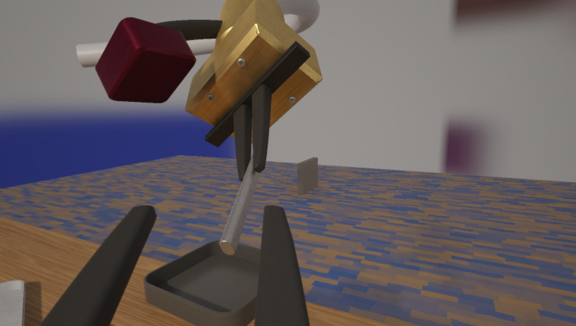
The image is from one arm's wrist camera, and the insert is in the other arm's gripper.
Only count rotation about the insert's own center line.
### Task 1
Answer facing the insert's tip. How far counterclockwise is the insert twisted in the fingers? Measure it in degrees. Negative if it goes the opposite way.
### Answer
-32
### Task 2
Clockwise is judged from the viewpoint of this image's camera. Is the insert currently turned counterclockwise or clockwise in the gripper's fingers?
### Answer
clockwise
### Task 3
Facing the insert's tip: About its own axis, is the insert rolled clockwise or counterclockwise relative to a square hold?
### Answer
clockwise
